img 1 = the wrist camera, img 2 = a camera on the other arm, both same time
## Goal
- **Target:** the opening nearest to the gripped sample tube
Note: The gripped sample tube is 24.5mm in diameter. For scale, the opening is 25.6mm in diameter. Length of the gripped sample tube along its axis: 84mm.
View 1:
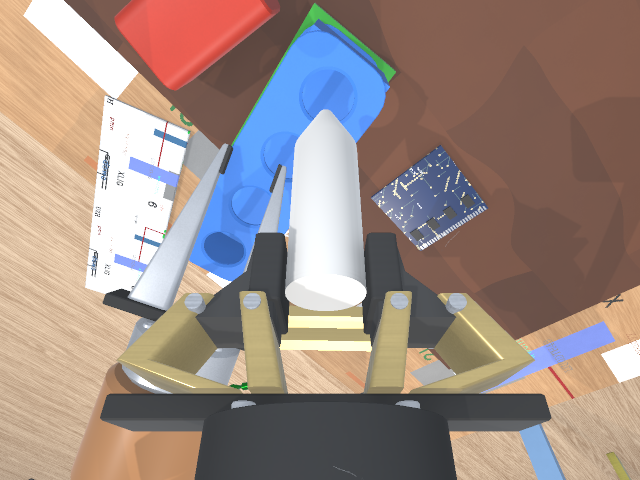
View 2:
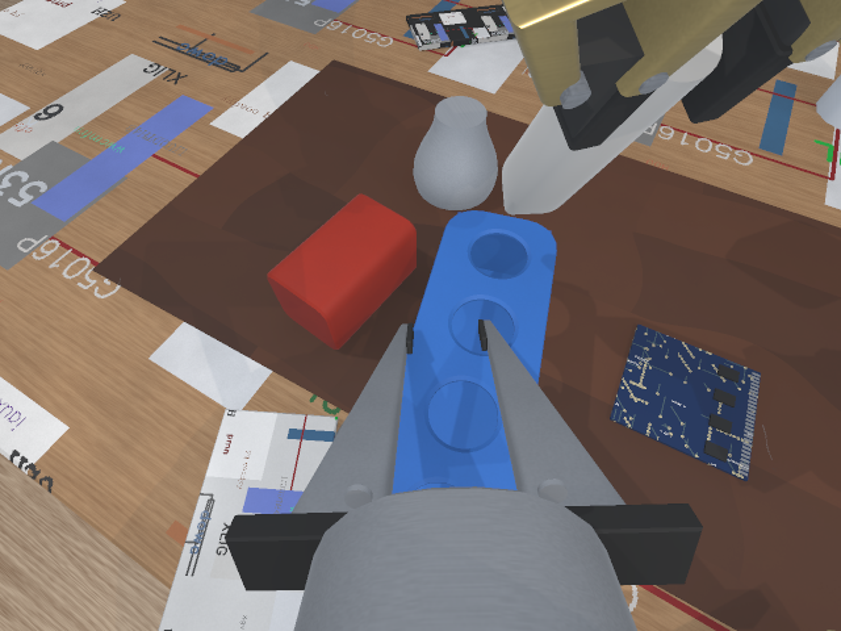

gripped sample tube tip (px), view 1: (325, 115)
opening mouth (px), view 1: (328, 98)
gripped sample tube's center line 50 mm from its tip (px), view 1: (325, 206)
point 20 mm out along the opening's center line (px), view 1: (326, 109)
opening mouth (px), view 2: (499, 253)
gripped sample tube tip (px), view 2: (511, 207)
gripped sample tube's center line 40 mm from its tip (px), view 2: (561, 150)
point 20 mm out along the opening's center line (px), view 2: (507, 222)
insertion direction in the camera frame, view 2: [-0.01, 0.50, 0.86]
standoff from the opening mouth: 28.7 mm
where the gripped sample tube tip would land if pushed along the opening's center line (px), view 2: (499, 253)
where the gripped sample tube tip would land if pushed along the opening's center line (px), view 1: (328, 98)

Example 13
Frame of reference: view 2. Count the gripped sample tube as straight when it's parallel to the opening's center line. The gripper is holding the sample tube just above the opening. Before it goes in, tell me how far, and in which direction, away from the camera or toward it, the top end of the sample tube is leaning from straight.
16 degrees, toward the camera

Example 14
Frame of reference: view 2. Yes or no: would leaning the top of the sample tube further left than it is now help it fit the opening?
yes

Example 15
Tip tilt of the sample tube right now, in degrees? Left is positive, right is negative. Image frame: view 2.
+15°

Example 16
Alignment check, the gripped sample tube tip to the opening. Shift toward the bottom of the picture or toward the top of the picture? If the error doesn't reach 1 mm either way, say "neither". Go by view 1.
neither

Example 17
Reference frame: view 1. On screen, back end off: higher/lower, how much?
Lower, 21°
